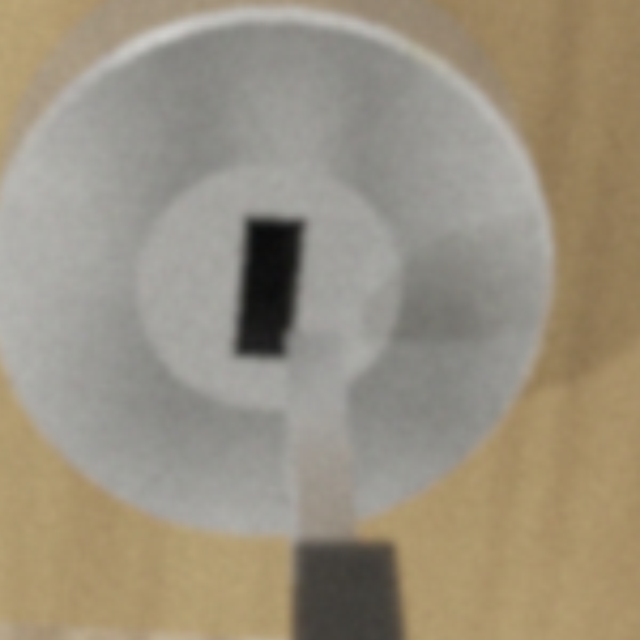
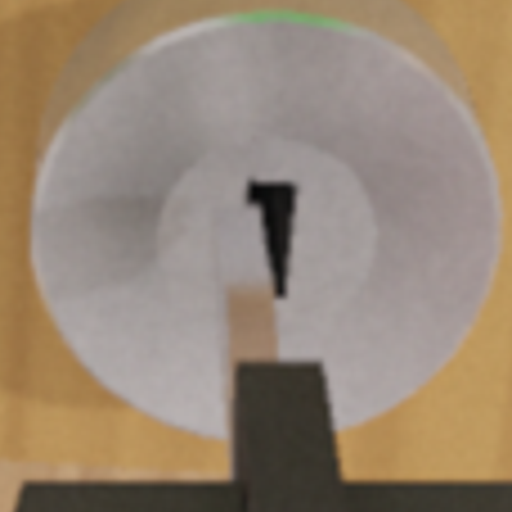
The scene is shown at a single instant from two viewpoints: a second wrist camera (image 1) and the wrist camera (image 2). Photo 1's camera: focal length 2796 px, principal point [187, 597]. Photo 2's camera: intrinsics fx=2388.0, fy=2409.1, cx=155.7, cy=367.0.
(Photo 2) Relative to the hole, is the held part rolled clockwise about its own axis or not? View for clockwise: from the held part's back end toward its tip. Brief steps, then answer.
Across its tip, its midline runs from [213, 222] to [256, 222]
Matched to the hole, that would run from [213, 220] to [256, 223]
So it's rolled about 4° counterclockwise
=> No
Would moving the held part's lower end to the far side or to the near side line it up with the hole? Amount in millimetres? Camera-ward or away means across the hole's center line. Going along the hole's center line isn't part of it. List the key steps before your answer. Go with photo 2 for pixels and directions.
Photo 2: tip at [234, 222], hole at [266, 240]
Photo 1: tip at [312, 371], hole at [269, 288]
Let g be the gap along the axis, d the offset away from photo 2's camera, and s the offset to the right in photo 2
s ≈ -1.7 mm
In photo 2 it looks -1.2 mm out along the axis: 0.43 g + 0.9 d + 0.01 s = -1.2
In photo 1 it looks 4.1 mm out along the axis: 0.38 g - 0.92 d + 0.04 s = 4.1
Solving: g = 3.6 mm, d = -3.0 mm
=> Far side, 3.0 mm
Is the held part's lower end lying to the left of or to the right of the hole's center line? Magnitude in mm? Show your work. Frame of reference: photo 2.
Tip at [234, 222], hole at [266, 240]
Gap along the axis ≈ 3.6 mm
Pushed straight in, it lands at [232, 196]
Its miss has a component of 29.5 px left
Scale that way ≈ 17.04 px/mm
Offset = 29.5 / 17.04 = 1.7 mm
=> Left, 1.7 mm
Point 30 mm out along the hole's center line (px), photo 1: [283, 581]
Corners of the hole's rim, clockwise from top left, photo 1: [244, 213], [307, 218], [293, 361], [231, 357]
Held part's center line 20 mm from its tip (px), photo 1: [323, 571]
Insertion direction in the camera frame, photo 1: [0.01, -0.48, 0.88]
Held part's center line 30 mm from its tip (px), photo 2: [263, 494]
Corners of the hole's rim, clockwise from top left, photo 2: [246, 179], [298, 182], [286, 299], [235, 296]
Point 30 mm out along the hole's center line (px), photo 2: [295, 509]
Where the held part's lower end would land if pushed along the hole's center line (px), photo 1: [309, 341]
